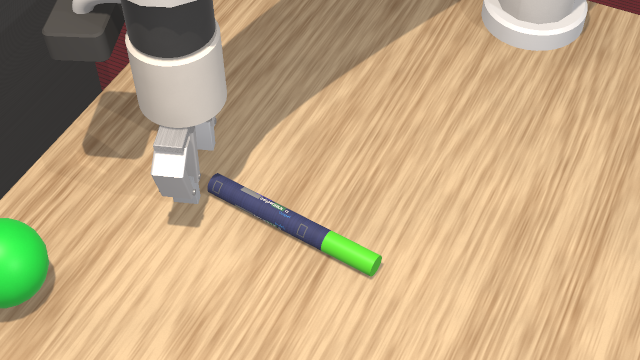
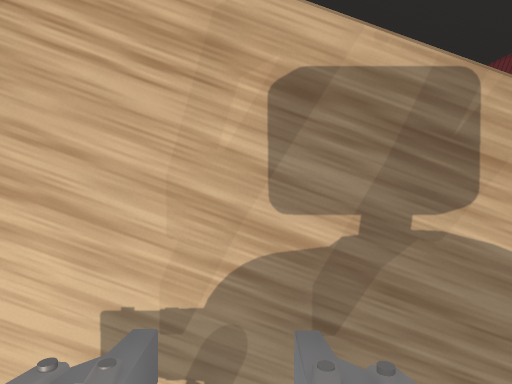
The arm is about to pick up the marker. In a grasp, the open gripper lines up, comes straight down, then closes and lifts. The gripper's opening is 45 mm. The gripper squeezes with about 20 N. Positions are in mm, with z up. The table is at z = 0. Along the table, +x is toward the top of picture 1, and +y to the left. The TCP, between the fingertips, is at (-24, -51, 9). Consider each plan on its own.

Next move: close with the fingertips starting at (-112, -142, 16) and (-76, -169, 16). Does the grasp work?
No

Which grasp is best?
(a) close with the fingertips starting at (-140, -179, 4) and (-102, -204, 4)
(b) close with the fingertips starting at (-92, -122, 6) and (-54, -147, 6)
(b)

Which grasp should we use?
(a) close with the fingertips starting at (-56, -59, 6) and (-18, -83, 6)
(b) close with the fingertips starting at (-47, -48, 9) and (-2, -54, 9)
(a)

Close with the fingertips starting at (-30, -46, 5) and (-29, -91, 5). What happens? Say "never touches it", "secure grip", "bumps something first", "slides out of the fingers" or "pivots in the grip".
slides out of the fingers
